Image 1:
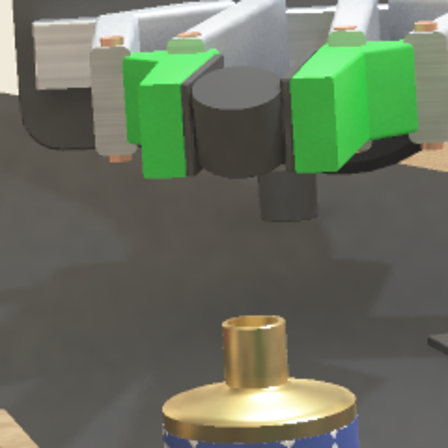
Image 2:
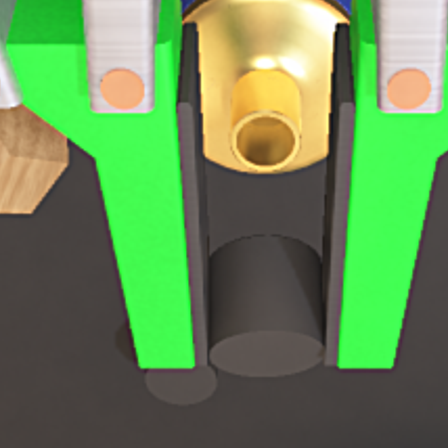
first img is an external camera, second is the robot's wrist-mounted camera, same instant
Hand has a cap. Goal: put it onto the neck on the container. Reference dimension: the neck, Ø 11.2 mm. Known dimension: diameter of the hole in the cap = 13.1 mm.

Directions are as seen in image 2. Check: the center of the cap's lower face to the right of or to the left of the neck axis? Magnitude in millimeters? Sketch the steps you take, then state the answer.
Leading end at [263, 262], neck at [265, 142]
Gap along the axis ≈ 29.4 mm
Pushed straight on, it lands at [264, 134]
Its miss has a component of 1.5 px to the left
Scale that way ≈ 6.44 px/mm
Offset = 1.5 / 6.44 = 0.2 mm
Answer: Left, 0.2 mm
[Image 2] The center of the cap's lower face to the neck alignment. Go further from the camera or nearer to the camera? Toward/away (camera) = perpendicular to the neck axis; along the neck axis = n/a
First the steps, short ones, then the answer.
Image 2: leading end at [263, 262], neck at [265, 142]
Image 1: leading end at [242, 156], neck at [253, 321]
Let g be the gap along the axis, d the offset away from image 2's camera, and s the offset to the right in image 2
s ≈ -0.2 mm
In image 2 it looks 16.0 mm out along the axis: 0.58 g + 0.81 d = 16.0
In image 1 it looks 29.1 mm out along the axis: 0.98 g - 0.2 d - 0.03 s = 29.1
Solving: g = 29.4 mm, d = -1.3 mm
Answer: Further
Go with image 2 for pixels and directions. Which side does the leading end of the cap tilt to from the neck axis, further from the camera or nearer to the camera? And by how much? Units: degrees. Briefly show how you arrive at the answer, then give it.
Leading end at [263, 262]
10 mm back along its center line: [266, 328]
If it were straight, that would be at [263, 312]
The difference has a component of 19.0 px further from the camera
At about 5.36 px/mm, that's 19.0 / 5.36 = 3.5 mm
Its back end leans asin(3.5 / 10) = 20° that way, so its leading end points nearer to the camera
Answer: Nearer, 20°
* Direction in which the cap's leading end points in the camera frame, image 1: [0.10, 0.88, 0.47]
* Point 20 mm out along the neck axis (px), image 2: [265, 226]
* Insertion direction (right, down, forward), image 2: [0.00, -0.80, 0.60]
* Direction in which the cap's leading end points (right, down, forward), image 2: [-0.03, -0.96, 0.28]
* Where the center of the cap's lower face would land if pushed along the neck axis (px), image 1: [253, 319]
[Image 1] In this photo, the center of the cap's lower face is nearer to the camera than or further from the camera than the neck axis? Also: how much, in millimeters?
Further, 1.4 mm
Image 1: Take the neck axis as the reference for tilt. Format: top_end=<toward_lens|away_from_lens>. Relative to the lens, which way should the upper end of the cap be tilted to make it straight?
top_end=away_from_lens
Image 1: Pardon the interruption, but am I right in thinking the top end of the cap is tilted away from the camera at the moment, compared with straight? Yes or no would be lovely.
No
